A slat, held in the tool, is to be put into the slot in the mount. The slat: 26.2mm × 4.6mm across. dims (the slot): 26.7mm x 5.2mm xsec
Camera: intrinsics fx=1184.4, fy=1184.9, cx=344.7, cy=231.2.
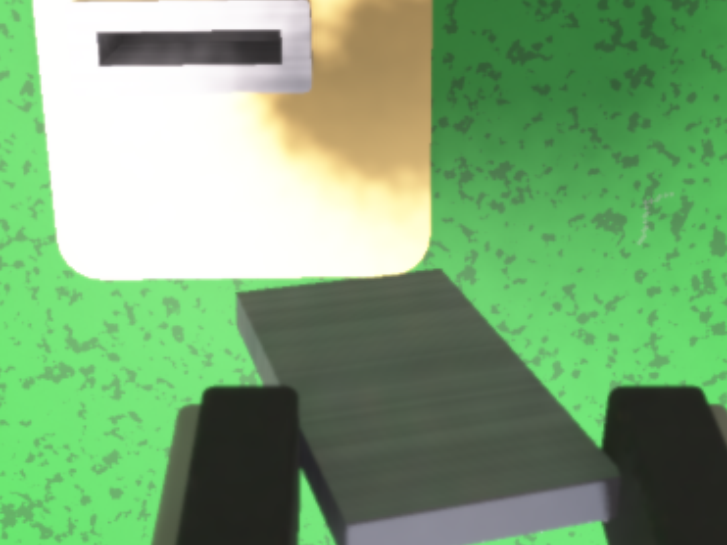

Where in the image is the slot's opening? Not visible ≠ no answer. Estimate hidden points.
(189, 48)
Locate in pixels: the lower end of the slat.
(339, 296)
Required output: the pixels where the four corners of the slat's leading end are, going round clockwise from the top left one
(235, 291), (440, 267), (438, 300), (236, 325)
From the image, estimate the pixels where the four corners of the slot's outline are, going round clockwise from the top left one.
(95, 31), (281, 28), (282, 64), (98, 67)
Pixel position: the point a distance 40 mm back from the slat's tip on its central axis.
(458, 475)
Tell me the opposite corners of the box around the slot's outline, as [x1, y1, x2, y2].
[95, 28, 282, 67]
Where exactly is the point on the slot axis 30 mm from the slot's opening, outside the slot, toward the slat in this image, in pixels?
(158, 95)
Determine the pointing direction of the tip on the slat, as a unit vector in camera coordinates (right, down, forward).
[-0.28, -0.37, 0.88]
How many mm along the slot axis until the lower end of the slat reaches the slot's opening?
Hard to tell when looking along the axis: about 28 to 47 mm. A look from the side would settle it.
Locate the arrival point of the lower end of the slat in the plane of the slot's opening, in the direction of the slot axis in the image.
(341, 206)
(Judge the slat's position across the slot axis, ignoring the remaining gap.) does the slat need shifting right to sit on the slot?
no
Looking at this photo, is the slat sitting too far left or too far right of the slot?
It's sitting too far right.
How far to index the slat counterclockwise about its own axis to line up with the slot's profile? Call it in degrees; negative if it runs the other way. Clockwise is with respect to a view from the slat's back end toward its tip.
+1
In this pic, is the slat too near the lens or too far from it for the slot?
Too far
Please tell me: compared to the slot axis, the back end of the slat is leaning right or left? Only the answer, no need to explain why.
Right
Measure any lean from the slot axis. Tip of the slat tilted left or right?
Left
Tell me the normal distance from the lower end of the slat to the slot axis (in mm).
32.6 mm
